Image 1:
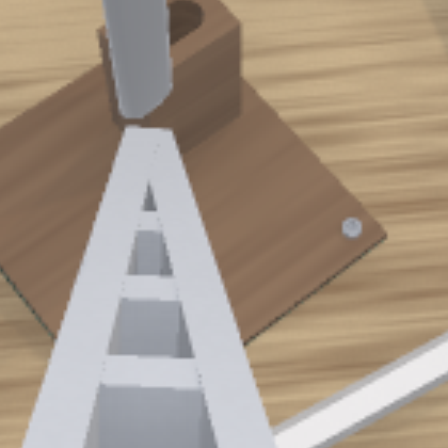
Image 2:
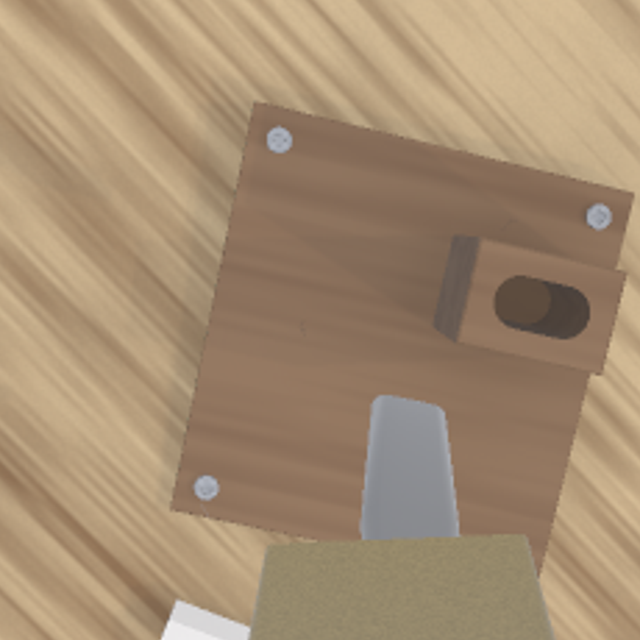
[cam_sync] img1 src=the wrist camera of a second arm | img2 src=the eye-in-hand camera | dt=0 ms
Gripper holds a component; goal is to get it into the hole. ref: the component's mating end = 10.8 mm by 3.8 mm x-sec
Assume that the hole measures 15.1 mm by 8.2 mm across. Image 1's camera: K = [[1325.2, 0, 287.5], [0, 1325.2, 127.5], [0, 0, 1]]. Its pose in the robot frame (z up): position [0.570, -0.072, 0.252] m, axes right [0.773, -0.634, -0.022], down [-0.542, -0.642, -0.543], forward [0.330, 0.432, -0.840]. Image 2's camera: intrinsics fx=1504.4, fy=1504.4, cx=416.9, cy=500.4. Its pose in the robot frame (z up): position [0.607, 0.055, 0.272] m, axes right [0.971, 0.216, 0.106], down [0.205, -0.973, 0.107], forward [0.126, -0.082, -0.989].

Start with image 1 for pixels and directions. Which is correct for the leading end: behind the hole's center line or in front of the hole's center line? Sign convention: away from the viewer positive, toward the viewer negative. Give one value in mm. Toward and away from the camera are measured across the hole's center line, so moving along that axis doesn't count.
-24.8

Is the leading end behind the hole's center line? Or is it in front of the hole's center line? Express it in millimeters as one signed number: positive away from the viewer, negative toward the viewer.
-24.8
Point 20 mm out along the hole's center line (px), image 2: [566, 315]
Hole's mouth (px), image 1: [169, 25]
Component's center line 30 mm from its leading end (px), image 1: [138, 32]
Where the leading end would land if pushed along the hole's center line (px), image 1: [150, 137]
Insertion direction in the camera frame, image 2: [-0.09, -0.18, 0.98]
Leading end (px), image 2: [408, 406]
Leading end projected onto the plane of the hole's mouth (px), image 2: [402, 397]
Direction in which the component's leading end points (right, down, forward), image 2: [-0.01, -0.28, 0.96]
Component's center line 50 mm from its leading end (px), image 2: [409, 501]
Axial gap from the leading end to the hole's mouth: 11.4 mm

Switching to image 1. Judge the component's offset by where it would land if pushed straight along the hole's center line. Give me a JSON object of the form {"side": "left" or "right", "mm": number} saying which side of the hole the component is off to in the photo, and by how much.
{"side": "left", "mm": 5.8}
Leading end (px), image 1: [146, 106]

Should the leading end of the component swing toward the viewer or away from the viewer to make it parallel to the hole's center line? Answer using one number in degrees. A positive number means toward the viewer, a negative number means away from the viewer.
+7

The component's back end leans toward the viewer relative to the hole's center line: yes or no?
Yes
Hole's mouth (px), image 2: [542, 307]
